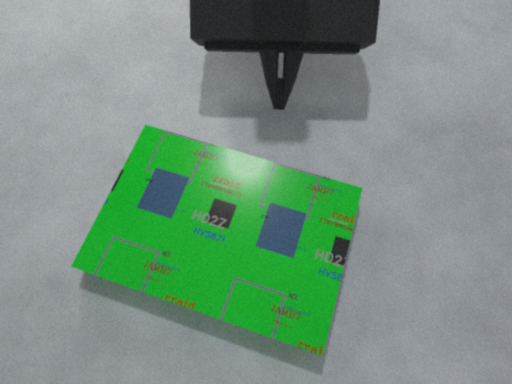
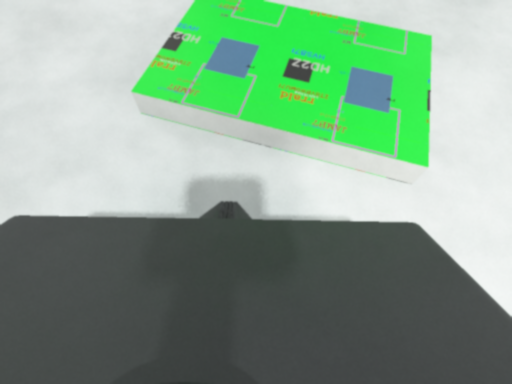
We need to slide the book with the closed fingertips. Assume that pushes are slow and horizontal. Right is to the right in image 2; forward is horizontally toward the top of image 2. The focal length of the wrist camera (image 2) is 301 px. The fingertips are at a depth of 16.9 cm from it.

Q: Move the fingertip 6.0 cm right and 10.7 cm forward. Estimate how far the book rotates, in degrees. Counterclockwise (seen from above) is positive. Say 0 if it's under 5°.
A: 19
